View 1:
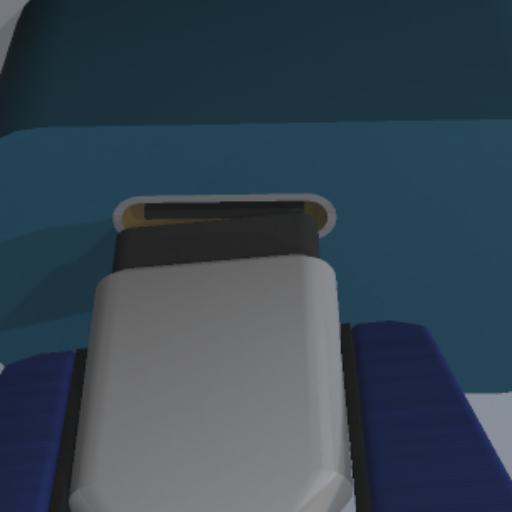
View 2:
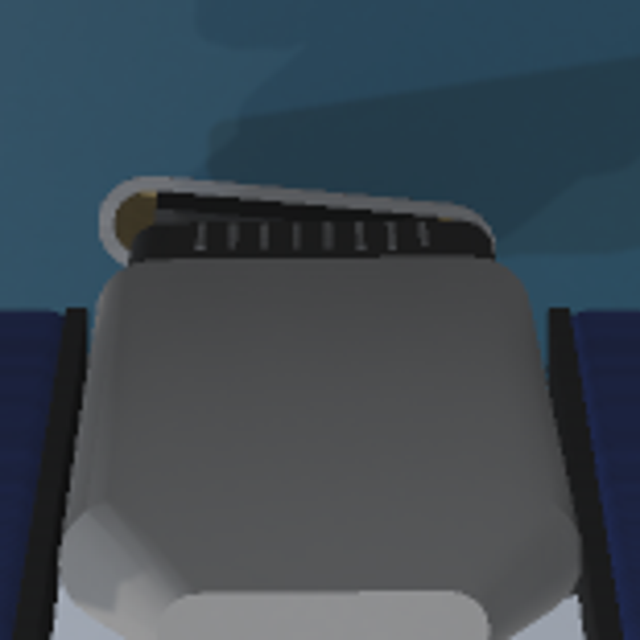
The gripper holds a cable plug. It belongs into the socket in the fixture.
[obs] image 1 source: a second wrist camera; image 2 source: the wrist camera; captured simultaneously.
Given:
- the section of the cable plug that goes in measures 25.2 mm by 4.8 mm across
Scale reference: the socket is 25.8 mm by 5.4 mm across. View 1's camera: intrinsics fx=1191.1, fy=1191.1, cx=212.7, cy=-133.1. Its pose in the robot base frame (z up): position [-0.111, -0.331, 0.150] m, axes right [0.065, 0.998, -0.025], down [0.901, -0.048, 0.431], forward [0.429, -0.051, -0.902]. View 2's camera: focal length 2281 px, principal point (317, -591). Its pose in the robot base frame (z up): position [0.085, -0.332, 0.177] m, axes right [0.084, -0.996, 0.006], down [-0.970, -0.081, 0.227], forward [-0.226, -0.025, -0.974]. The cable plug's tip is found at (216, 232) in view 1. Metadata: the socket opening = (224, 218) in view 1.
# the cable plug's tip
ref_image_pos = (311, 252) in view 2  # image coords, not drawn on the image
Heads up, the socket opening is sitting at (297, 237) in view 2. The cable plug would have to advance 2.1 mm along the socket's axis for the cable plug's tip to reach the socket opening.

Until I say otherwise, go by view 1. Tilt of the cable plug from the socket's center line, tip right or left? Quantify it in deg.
0 deg
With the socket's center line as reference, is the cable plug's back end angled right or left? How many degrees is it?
0 deg
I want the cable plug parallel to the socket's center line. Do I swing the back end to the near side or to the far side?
Near side
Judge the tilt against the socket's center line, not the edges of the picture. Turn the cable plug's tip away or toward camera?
away
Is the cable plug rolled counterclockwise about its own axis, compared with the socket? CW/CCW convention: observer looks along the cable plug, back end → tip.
Yes
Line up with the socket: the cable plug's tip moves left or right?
Right
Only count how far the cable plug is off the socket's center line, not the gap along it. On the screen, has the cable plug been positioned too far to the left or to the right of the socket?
It has been positioned too far to the left.
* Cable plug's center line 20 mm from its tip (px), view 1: (212, 375)
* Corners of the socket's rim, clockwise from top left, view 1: (121, 203), (326, 200), (326, 233), (124, 236)
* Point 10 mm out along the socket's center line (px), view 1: (222, 277)
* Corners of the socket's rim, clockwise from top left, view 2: (120, 186), (481, 220), (472, 287), (113, 254)
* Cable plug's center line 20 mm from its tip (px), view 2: (316, 416)
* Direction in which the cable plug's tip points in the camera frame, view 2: [-0.02, -0.13, 0.99]
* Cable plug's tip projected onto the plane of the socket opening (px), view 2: (311, 234)
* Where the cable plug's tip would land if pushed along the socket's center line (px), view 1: (216, 220)
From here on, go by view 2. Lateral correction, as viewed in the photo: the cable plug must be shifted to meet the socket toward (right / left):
Left
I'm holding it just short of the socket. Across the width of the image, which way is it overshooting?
To the right.
